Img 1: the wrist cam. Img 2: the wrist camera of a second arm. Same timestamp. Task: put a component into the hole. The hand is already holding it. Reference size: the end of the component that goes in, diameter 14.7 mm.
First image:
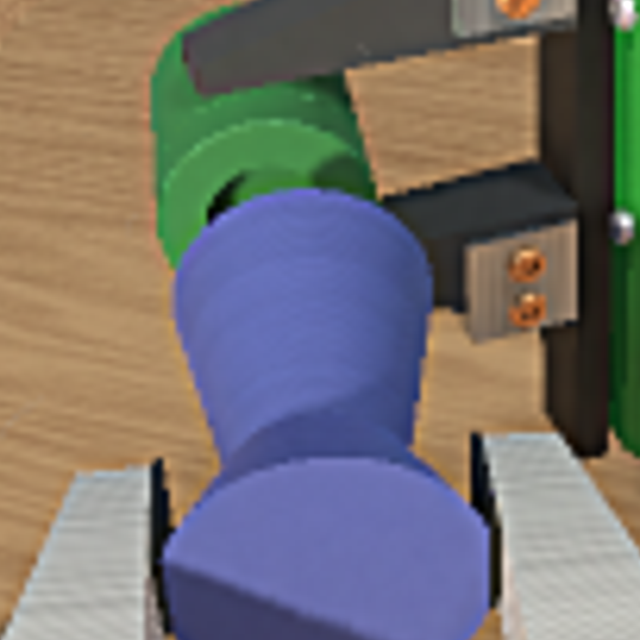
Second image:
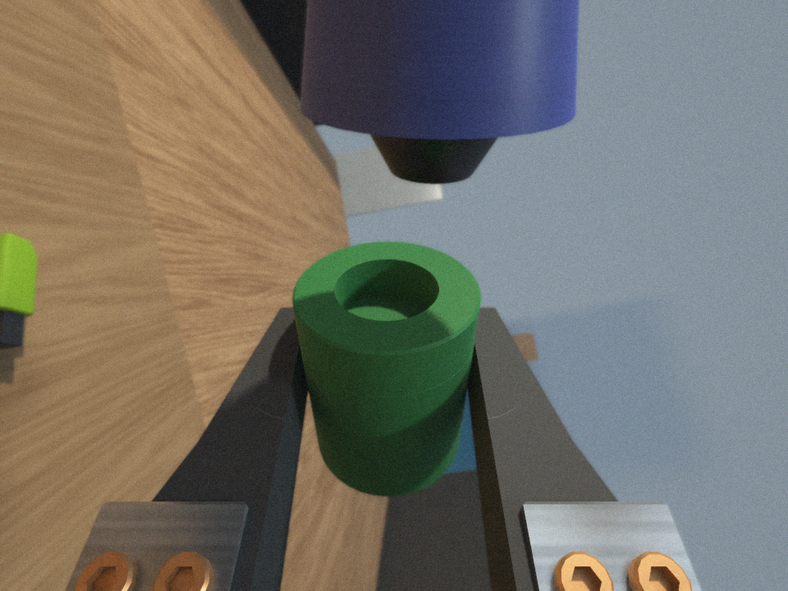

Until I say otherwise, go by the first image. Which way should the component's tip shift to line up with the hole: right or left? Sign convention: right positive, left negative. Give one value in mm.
-2.8
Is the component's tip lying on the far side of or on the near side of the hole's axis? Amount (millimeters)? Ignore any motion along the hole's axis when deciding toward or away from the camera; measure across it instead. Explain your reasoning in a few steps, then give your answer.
The first image: tip at (299, 265), hole at (268, 220)
The second image: tip at (431, 169), hole at (386, 287)
Let g be the gap along the axis, d the offset away from the first image's camera, and s the offset to the right in the first image
s ≈ 2.8 mm
In the first image it looks 5.6 mm out along the axis: 0.54 g + 0.84 d - 0.01 s = 5.6
In the second image it looks 14.0 mm out along the axis: 0.81 g - 0.01 d - 0.59 s = 14.0
Solving: g = 19.3 mm, d = -5.7 mm
Answer: near side, 5.7 mm
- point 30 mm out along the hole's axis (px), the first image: (291, 362)
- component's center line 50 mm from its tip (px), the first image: (327, 570)
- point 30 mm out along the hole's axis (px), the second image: (383, 65)
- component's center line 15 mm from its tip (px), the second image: (439, 20)
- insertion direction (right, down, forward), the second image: [0.00, 0.79, 0.61]
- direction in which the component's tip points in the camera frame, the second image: [0.00, 0.82, 0.57]
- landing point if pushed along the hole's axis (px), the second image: (424, 297)
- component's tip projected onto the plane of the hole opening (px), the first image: (284, 180)
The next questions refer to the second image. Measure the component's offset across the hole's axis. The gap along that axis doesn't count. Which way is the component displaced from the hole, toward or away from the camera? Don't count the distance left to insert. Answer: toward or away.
toward
